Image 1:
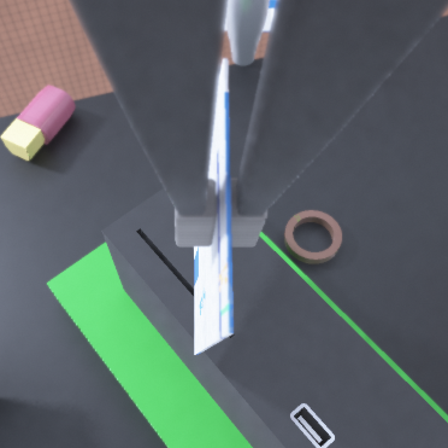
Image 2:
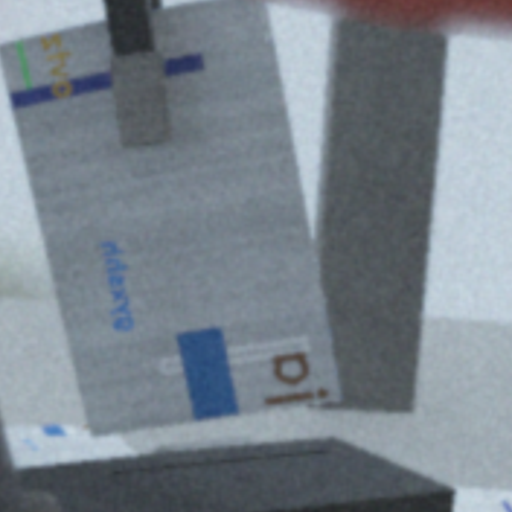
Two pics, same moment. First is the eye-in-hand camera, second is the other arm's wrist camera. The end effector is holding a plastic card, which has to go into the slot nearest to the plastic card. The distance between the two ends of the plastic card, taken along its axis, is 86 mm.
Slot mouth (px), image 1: (182, 280)
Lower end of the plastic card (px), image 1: (195, 274)
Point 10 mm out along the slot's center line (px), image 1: (181, 268)
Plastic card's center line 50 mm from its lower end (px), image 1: (209, 237)
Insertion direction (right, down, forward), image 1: [0.05, 0.45, 0.89]
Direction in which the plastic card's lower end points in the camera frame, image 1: [-0.05, 0.21, 0.98]
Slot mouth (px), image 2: (227, 461)
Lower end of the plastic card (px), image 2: (214, 418)
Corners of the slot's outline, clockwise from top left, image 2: (112, 471), (327, 450), (332, 452), (117, 473)
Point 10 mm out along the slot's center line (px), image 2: (230, 416)
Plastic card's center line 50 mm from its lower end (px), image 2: (165, 187)
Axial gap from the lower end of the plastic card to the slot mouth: 10.3 mm
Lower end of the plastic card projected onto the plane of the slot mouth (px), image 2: (211, 465)
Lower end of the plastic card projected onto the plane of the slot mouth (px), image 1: (196, 287)
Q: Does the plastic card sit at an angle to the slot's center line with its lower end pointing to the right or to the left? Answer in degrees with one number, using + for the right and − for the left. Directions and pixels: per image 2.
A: 15
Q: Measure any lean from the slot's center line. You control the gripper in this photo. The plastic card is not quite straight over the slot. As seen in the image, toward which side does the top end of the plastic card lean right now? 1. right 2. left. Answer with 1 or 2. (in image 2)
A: 2
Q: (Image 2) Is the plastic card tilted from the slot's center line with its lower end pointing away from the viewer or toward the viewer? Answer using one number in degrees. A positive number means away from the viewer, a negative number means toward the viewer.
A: 4
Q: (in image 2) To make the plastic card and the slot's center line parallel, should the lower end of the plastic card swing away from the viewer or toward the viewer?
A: Toward
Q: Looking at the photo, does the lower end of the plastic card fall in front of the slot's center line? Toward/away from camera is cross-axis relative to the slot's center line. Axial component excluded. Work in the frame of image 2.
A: Yes
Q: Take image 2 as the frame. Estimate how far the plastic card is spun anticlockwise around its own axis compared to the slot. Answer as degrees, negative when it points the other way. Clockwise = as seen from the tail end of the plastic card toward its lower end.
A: -38
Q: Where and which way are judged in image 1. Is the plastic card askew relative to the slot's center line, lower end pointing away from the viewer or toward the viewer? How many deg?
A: Away, 15°
